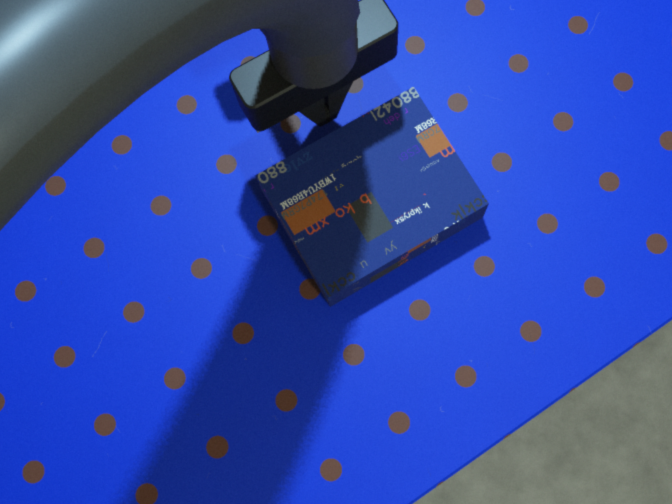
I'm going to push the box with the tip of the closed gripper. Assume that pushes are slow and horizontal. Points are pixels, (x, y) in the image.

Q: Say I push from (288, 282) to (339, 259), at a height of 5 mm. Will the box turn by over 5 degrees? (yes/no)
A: yes
